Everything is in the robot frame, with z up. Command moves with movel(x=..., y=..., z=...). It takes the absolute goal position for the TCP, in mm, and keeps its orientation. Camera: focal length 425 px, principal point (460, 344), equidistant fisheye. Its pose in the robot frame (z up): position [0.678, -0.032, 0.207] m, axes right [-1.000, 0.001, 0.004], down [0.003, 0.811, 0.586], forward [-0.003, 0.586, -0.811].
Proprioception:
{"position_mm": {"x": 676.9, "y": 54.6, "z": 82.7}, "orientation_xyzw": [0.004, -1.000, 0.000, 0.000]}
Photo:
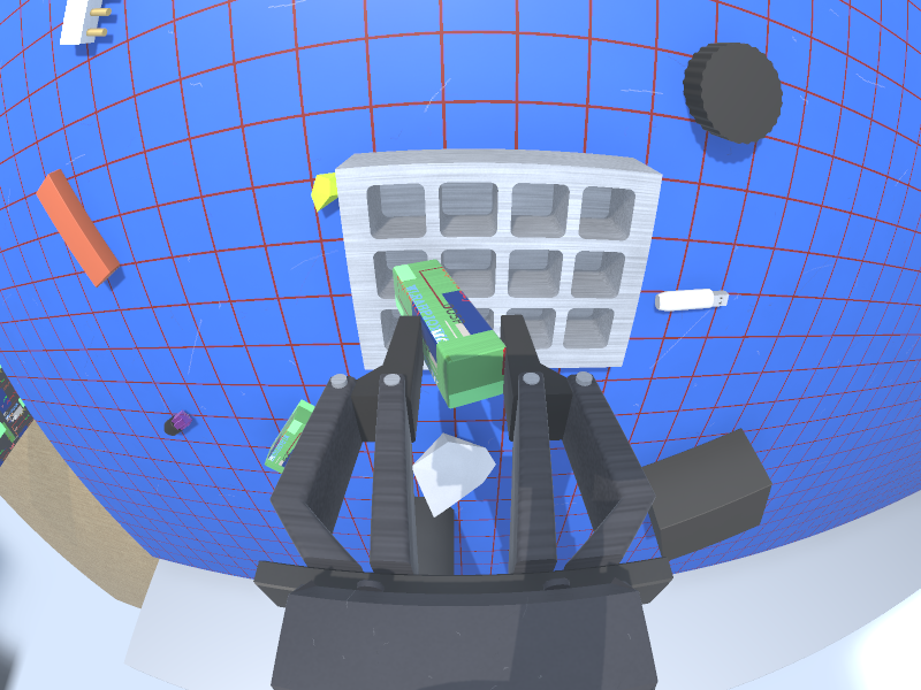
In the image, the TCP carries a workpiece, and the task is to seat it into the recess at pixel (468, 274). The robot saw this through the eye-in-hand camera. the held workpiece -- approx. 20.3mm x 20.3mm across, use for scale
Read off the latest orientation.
[0.004, -1.000, 0.000, 0.000]
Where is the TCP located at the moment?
{"x": 676.9, "y": 54.6, "z": 82.7}
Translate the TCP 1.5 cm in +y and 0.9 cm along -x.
movel(x=667.9, y=69.6, z=82.7)
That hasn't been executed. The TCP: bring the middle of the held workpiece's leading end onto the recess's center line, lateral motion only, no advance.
movel(x=653.9, y=53.4, z=82.7)
